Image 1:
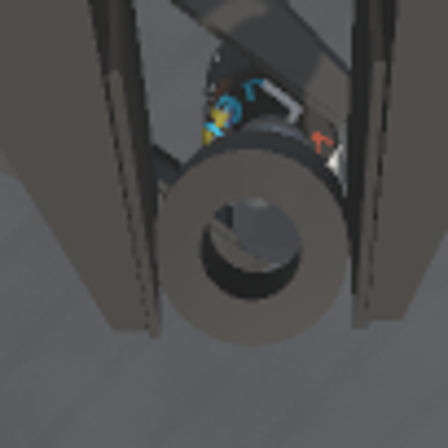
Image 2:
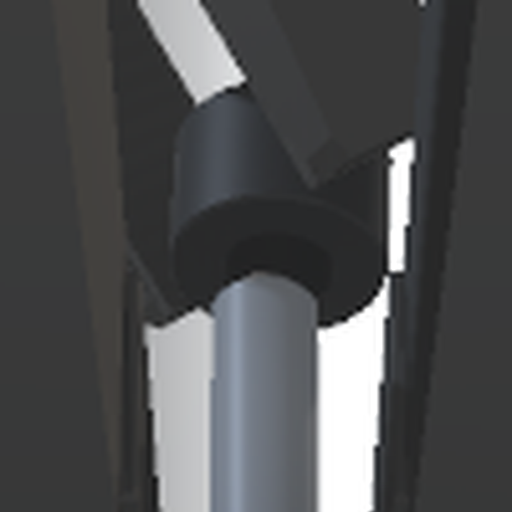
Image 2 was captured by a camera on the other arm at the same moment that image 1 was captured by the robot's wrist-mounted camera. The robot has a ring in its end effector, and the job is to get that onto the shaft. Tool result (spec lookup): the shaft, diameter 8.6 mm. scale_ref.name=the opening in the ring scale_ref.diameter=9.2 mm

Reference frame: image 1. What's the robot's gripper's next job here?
Swing the ring's back end 4 deg right, pivoting on its leading end. Move the ring 2 mm right. Then push it straight on.
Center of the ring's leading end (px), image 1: (257, 224)
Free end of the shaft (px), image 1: (277, 223)
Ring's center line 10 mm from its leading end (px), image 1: (250, 249)
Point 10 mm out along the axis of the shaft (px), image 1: (279, 248)
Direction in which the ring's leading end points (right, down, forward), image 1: [0.05, -0.46, 0.89]
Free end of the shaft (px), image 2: (265, 292)
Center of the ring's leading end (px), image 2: (278, 270)
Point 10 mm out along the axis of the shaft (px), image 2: (265, 186)
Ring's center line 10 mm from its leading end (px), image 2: (284, 159)
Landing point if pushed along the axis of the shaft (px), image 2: (278, 278)
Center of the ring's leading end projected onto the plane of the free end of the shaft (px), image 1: (257, 222)

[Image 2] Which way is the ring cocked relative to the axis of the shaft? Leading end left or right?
Left
